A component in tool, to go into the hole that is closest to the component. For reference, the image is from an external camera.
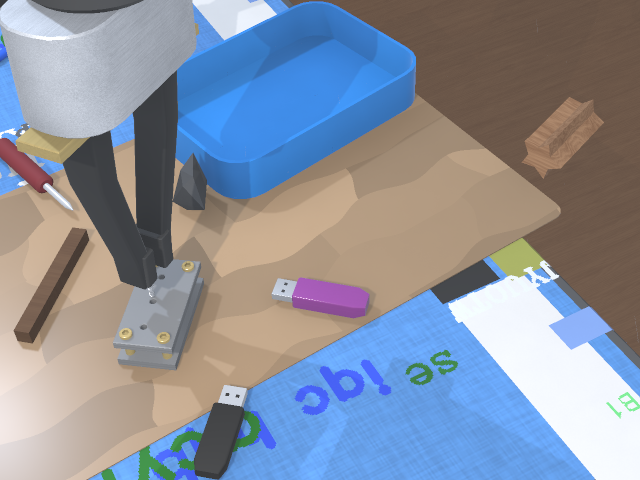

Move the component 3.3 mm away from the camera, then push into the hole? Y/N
No. That move goes the wrong way. Tilt the component's rear end 2 degrees left and 2 degrees toward the camera, pivoting on its bottom. Shift the component 3.3 mm toward the camera. Then slide it straight in.
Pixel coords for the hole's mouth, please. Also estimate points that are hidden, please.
(152, 301)
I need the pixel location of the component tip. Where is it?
(152, 295)
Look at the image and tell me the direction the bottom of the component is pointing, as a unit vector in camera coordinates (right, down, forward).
[0.01, 0.74, 0.67]
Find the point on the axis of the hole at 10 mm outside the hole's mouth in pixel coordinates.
(149, 288)
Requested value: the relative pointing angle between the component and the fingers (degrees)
0 degrees
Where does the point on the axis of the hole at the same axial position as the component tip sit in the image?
(152, 299)
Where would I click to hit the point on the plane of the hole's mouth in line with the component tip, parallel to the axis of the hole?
(152, 296)
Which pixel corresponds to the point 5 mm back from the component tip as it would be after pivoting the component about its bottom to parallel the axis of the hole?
(150, 288)
